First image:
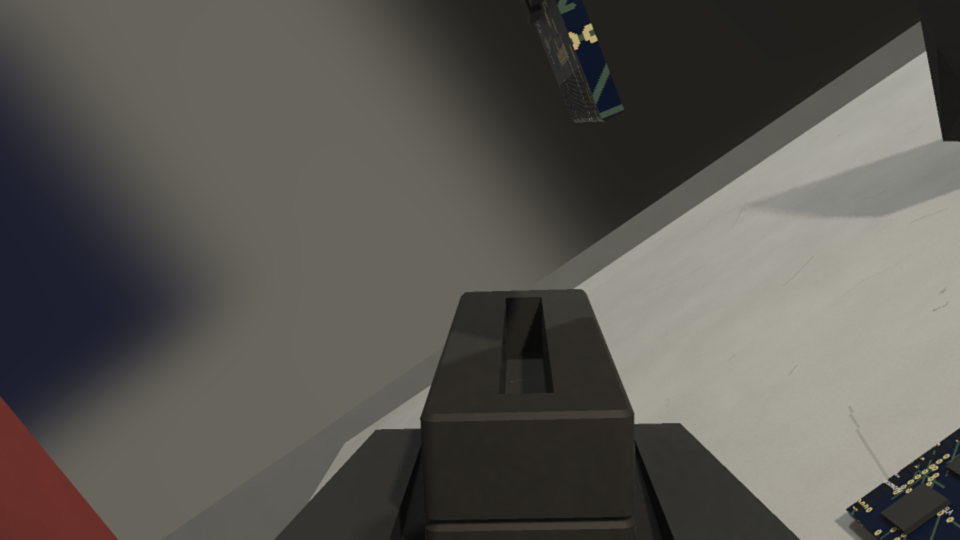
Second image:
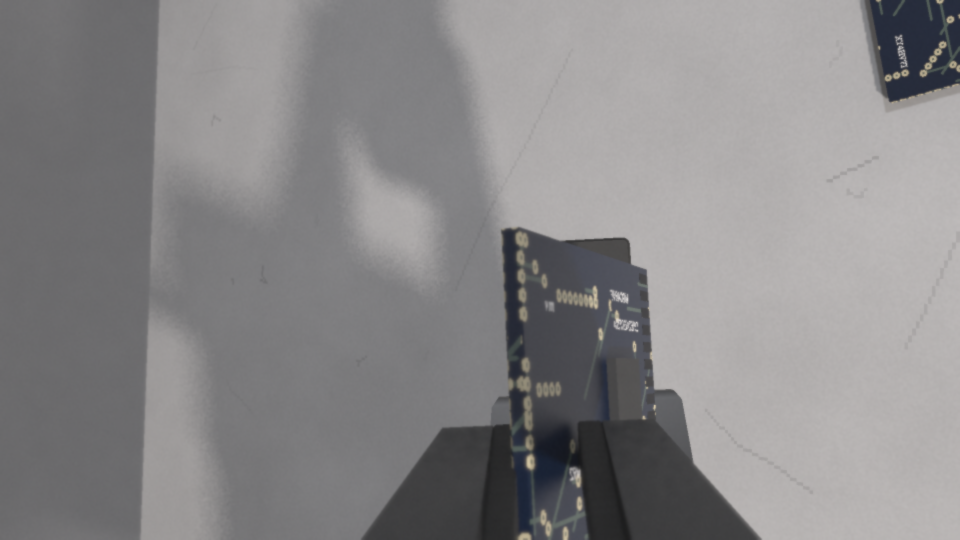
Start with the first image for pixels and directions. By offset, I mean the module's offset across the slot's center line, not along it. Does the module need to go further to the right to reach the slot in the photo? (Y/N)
N
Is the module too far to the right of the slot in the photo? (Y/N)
Y
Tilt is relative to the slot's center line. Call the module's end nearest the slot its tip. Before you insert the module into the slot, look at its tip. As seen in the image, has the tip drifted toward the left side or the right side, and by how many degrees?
The right side, 20 degrees
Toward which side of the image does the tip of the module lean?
Right
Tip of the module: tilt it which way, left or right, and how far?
20° to the left
